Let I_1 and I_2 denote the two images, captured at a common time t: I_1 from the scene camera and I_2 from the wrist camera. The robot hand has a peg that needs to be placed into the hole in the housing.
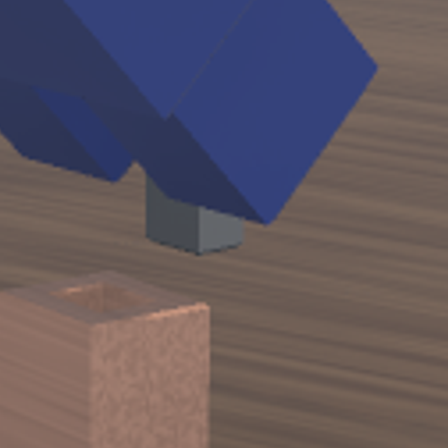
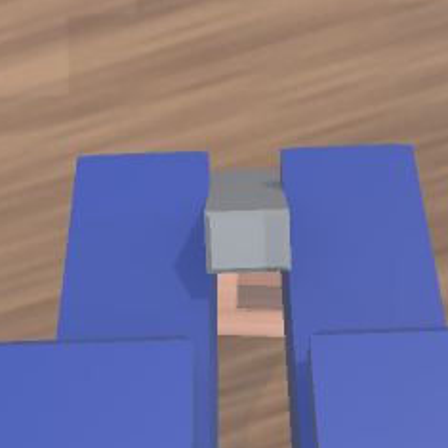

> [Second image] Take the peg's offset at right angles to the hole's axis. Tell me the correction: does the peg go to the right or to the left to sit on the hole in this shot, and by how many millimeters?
To the right, 2.8 millimeters
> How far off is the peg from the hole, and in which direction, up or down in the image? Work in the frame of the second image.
13.0 mm up
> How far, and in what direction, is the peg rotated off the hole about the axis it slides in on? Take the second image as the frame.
4 degrees counterclockwise
